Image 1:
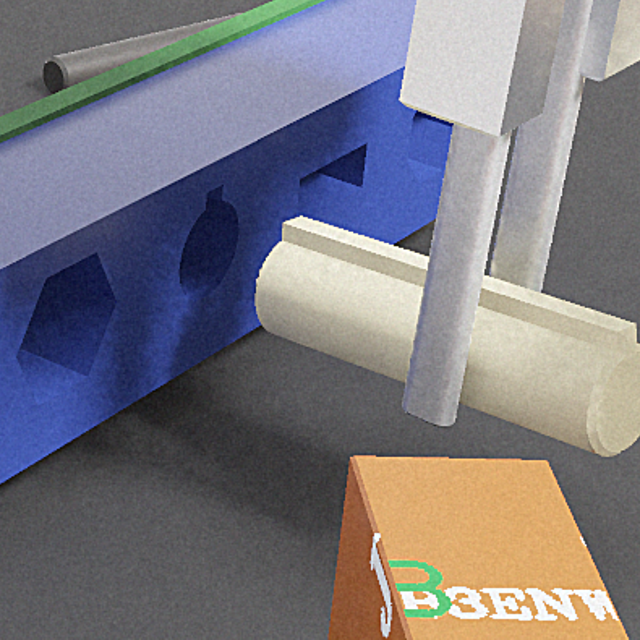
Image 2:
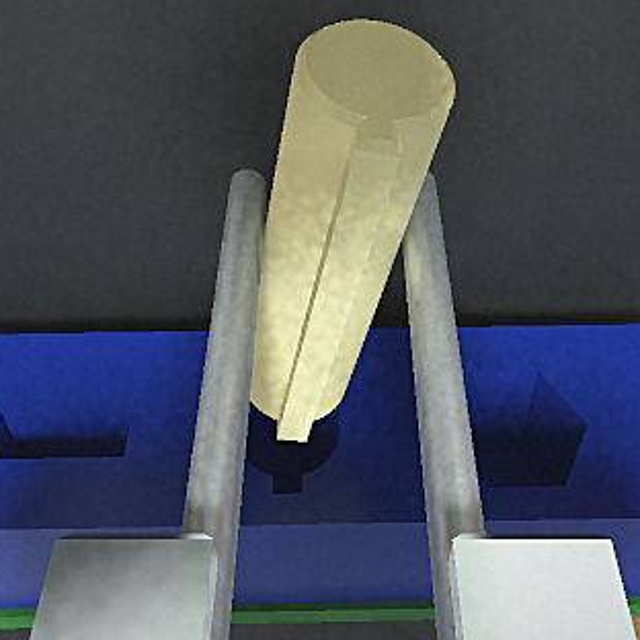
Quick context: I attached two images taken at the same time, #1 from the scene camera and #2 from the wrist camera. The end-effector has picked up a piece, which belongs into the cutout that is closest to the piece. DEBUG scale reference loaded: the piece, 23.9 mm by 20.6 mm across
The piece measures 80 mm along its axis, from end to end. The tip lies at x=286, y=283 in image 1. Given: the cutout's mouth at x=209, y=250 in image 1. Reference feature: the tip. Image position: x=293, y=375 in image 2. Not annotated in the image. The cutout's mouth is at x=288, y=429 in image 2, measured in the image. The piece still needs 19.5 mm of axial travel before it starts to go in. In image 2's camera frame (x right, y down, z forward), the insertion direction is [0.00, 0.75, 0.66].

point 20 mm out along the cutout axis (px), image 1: x=292, y=282

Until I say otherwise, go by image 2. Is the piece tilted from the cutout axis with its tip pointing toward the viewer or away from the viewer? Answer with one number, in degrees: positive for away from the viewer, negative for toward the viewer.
+7

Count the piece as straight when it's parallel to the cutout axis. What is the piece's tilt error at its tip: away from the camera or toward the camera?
The tip is off by 7° away from the camera.

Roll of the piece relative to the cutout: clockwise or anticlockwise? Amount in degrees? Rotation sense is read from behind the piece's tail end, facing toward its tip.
clockwise, 1°
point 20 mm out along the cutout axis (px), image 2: x=285, y=372
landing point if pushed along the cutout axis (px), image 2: x=296, y=430
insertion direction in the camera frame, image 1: [-0.80, -0.29, 0.53]

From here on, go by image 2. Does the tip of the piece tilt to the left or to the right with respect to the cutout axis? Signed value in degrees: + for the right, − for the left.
-9

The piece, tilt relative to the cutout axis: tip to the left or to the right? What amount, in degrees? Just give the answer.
left, 9°
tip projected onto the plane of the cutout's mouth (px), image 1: x=205, y=252
